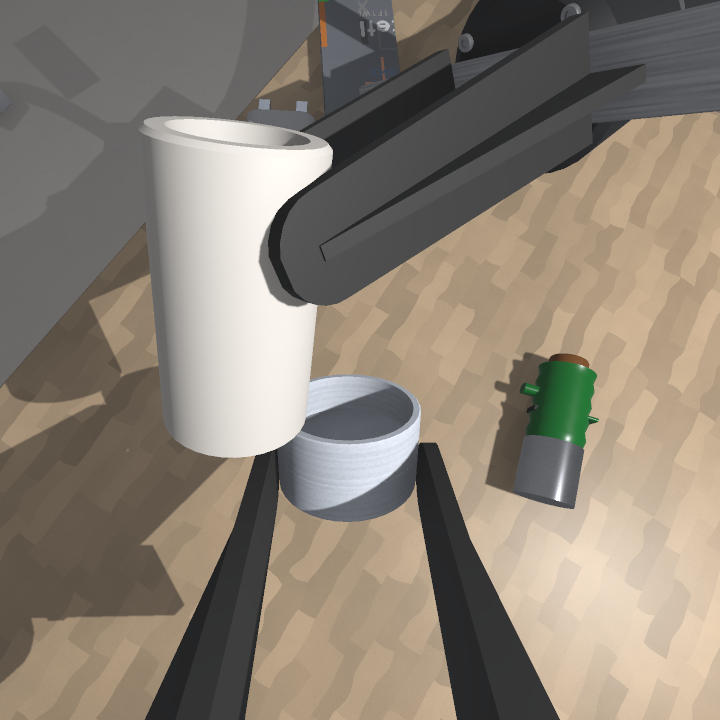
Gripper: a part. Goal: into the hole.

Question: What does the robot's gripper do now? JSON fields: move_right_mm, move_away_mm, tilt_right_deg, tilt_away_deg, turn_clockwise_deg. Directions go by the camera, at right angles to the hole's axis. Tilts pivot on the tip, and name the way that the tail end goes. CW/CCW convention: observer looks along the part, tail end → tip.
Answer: {"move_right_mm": 29.4, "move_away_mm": 8.1, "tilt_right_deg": -6, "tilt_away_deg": 8, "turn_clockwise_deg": 0}
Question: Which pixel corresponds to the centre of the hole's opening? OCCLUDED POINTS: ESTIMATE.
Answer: (348, 404)
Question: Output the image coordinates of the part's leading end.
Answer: (237, 409)
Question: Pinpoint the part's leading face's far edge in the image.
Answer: (242, 372)
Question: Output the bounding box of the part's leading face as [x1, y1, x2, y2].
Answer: [163, 372, 306, 457]
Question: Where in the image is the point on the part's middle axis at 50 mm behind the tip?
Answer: (239, 211)
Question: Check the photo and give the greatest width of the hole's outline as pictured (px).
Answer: 131 px
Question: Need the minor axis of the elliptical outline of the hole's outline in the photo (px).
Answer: 64 px
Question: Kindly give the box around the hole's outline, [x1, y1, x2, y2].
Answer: [282, 376, 413, 440]
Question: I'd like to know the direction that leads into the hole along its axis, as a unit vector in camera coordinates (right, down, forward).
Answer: [-0.02, 0.92, 0.40]
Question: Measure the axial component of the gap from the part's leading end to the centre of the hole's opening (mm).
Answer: 5 mm
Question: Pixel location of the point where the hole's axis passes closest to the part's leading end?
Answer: (348, 389)
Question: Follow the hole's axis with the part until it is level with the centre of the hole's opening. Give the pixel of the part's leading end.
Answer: (238, 425)
